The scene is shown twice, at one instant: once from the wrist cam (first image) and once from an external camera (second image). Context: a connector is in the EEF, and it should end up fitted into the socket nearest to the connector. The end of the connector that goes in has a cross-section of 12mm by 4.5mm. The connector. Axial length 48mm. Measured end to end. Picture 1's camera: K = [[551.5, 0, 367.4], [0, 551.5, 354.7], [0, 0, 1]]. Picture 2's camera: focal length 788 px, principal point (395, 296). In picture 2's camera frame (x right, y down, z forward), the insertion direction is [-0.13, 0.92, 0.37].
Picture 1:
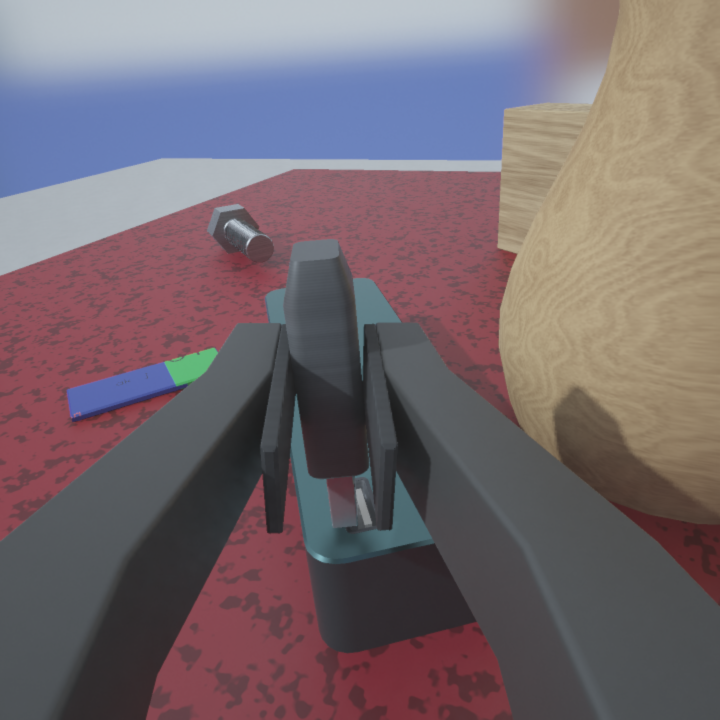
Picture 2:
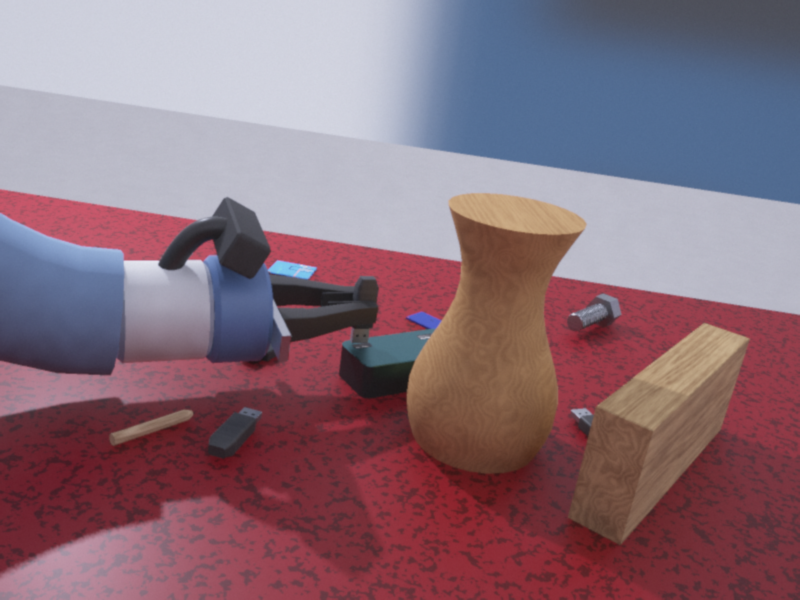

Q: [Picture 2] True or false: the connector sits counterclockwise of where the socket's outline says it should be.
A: False.

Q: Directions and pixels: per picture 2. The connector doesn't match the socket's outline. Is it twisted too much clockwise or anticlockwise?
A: clockwise

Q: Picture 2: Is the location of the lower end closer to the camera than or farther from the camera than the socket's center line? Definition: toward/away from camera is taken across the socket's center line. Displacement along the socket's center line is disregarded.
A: farther

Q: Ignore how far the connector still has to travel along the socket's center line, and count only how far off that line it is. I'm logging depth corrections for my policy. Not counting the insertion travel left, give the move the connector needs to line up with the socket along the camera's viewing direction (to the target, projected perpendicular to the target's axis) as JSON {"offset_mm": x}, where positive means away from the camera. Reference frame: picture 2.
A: {"offset_mm": -1.5}

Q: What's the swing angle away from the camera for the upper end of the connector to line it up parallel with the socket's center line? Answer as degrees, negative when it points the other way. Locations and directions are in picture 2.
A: -1

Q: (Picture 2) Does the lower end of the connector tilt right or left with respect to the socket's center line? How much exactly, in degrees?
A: 1° left

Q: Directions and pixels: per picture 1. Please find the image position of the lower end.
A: (344, 504)

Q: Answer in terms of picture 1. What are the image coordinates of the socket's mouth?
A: (357, 503)

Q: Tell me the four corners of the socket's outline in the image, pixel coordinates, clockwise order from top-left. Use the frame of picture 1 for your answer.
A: (338, 484), (363, 479), (379, 525), (350, 531)

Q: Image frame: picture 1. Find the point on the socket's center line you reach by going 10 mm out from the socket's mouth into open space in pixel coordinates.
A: (353, 461)

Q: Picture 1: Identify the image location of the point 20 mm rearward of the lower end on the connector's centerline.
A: (333, 412)

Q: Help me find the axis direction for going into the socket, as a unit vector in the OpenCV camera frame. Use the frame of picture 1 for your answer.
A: [0.07, 0.88, 0.47]

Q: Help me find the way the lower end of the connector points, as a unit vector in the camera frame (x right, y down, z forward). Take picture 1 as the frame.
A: [0.07, 0.89, 0.45]

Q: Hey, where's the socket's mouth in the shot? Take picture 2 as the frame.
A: (362, 345)

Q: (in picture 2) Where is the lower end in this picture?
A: (358, 341)

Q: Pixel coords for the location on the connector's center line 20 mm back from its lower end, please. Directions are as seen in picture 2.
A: (362, 315)

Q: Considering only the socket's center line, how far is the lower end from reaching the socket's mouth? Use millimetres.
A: 1.9 mm

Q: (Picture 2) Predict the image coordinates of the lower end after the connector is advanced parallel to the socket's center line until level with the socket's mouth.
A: (358, 344)

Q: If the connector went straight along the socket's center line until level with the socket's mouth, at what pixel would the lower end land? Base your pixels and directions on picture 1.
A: (345, 511)

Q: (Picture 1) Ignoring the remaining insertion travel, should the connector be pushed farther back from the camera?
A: Yes.
